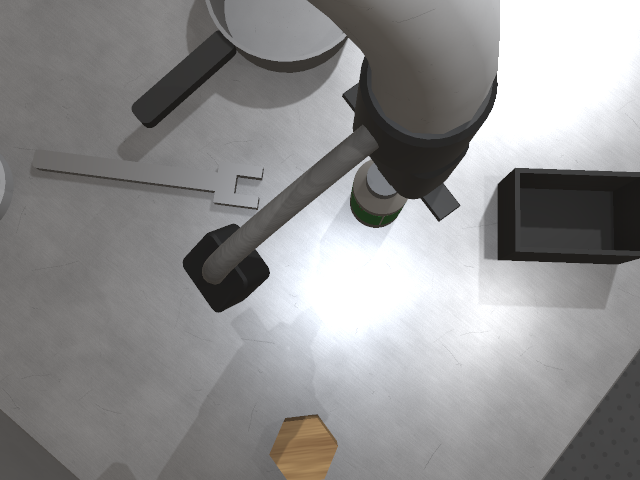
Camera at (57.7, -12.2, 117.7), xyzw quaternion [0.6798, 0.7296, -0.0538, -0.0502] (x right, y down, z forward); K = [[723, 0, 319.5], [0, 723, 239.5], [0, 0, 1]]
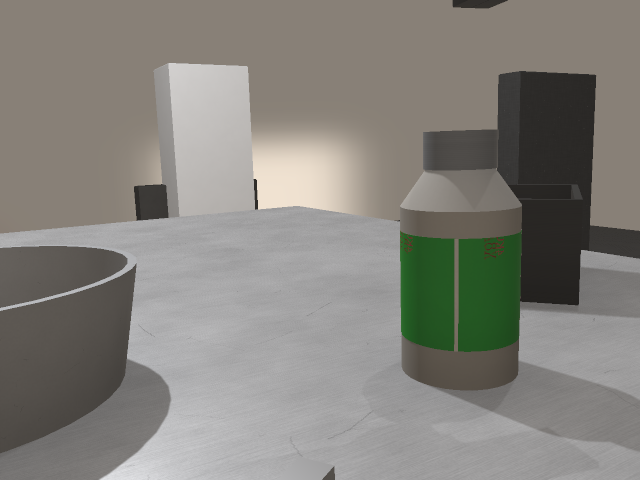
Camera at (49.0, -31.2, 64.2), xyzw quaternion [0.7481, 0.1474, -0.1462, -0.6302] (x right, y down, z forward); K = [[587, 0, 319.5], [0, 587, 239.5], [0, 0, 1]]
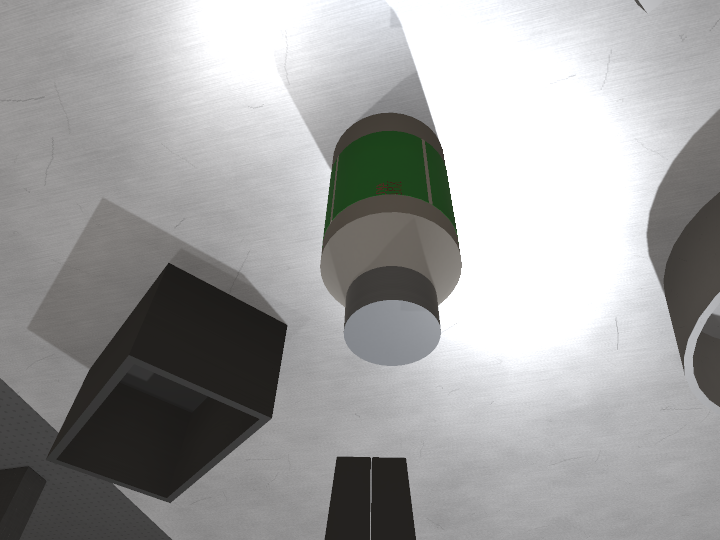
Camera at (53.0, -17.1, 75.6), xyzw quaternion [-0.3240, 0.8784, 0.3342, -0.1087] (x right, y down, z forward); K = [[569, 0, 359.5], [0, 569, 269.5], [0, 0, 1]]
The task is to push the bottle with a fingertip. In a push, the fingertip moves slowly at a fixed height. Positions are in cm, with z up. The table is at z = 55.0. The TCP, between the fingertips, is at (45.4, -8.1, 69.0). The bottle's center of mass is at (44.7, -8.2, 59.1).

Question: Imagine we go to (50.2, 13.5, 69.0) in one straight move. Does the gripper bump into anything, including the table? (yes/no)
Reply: no
